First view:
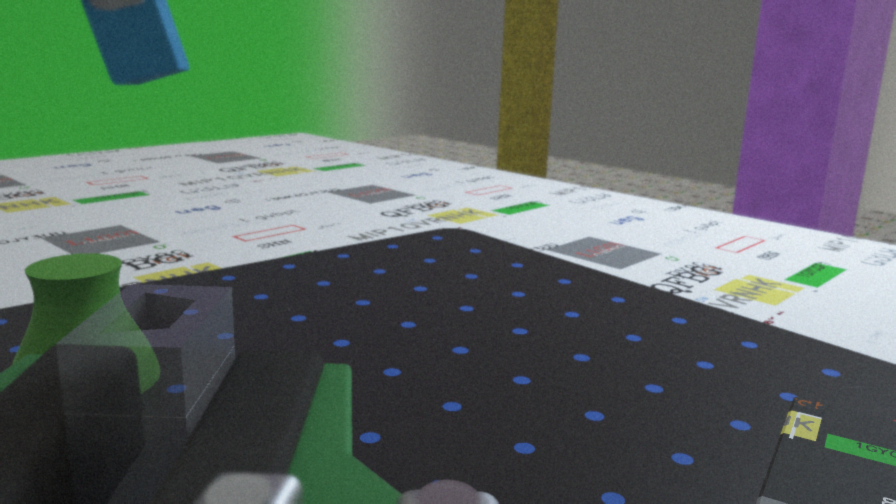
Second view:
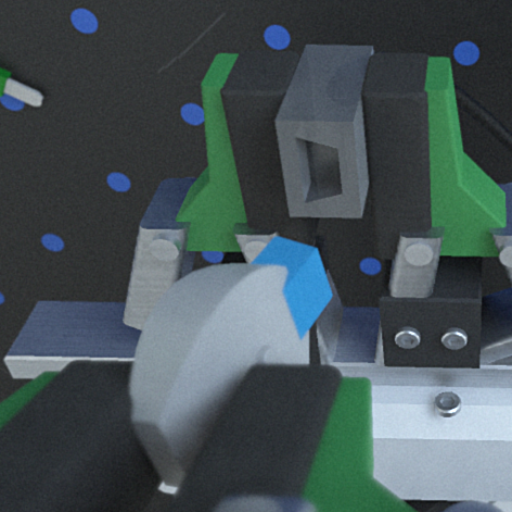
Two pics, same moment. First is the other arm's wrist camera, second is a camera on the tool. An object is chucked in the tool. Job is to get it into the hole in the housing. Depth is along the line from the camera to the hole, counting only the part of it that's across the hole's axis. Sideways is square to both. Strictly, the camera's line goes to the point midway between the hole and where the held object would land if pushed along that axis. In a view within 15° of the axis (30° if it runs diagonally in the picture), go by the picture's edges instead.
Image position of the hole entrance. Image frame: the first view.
(153, 312)
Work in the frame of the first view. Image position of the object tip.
(155, 77)
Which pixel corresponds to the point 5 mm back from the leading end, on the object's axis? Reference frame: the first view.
(134, 17)
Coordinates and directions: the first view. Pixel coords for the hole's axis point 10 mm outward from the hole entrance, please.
(144, 207)
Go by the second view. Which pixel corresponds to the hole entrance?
(320, 171)
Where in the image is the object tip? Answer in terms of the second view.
(307, 270)
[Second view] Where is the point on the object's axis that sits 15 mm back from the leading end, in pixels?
(241, 354)
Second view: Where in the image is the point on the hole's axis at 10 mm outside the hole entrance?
(307, 213)
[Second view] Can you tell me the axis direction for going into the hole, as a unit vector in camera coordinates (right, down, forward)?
[0.02, -0.62, 0.78]
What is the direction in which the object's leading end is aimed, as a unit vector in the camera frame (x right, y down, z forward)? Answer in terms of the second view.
[0.31, -0.57, 0.76]
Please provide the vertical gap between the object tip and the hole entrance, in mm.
21.4
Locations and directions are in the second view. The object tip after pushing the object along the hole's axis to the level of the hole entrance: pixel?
(333, 172)
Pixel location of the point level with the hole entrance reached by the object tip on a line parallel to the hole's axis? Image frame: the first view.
(172, 313)
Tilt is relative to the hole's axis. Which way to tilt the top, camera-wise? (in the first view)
Toward the camera.
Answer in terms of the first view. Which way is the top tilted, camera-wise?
Away from the camera.
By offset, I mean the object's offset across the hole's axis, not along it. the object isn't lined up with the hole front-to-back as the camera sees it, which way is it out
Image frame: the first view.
forward, toward the camera
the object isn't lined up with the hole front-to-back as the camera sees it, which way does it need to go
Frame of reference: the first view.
back, away from the camera
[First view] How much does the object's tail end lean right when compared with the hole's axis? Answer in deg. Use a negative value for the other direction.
-16
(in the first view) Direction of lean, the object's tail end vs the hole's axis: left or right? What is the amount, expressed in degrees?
16 deg left
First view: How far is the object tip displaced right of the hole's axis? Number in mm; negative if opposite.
1.7
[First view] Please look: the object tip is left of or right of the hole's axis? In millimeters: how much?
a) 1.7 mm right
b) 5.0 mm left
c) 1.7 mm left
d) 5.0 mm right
a
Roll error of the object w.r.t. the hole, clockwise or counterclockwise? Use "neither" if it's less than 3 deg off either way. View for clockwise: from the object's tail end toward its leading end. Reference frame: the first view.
counterclockwise
